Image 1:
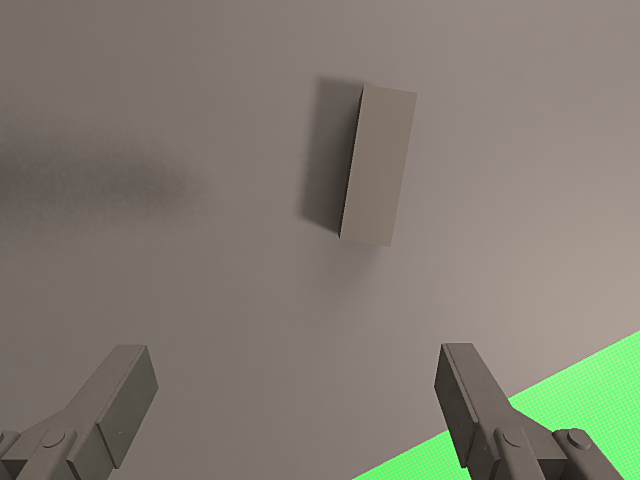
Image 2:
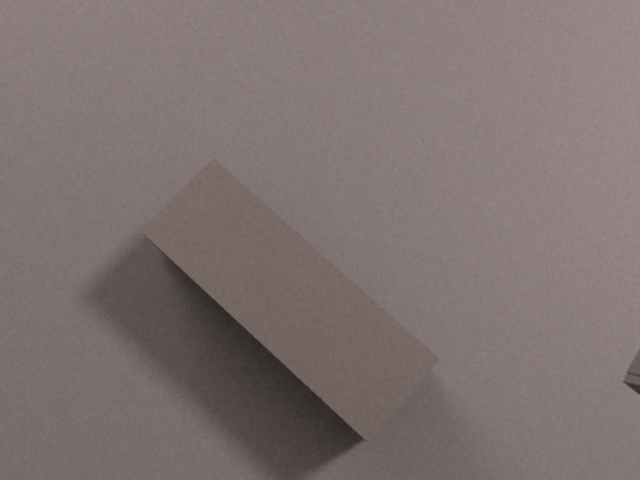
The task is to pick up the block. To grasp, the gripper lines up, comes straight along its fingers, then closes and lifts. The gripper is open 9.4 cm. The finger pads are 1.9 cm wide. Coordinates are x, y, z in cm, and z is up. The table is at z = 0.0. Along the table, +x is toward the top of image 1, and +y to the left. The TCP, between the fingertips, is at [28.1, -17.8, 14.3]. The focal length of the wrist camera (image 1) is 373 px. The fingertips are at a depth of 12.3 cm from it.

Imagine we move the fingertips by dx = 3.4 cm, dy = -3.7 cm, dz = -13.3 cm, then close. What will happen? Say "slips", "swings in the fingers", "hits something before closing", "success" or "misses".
success

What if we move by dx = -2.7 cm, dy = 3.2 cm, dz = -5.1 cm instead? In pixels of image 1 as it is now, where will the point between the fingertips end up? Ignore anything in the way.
[236, 372]

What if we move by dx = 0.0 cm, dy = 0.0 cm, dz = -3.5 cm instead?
[301, 328]

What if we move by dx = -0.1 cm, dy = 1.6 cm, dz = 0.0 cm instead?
[247, 368]

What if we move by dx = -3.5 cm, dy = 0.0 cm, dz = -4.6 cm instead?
[302, 394]

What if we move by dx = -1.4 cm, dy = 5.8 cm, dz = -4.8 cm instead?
[178, 347]

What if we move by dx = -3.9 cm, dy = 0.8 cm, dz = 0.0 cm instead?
[272, 474]
